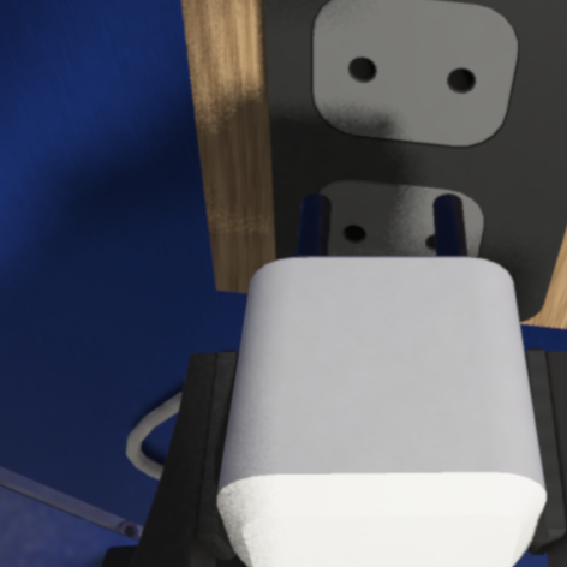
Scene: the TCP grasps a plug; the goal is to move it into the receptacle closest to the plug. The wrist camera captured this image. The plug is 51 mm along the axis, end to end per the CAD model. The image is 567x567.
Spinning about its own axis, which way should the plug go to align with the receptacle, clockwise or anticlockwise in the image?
It should go clockwise.
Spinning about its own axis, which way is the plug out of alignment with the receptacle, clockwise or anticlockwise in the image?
It's out anticlockwise.
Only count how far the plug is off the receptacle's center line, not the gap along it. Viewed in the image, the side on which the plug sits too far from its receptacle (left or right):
Left
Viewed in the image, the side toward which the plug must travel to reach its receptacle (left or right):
Right
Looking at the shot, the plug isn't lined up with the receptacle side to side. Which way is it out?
Left
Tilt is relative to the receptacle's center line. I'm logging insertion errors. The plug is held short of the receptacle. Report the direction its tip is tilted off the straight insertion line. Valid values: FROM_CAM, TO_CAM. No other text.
TO_CAM
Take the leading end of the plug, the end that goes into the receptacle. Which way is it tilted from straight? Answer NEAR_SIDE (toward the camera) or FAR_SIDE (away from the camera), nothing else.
NEAR_SIDE
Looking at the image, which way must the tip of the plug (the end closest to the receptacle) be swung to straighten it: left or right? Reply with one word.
right
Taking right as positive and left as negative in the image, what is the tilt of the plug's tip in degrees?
-6°
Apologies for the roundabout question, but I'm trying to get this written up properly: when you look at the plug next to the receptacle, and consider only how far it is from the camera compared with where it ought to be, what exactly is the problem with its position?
It's too close to the camera
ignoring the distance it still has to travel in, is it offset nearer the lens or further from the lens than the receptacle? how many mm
nearer the lens, 3.7 mm
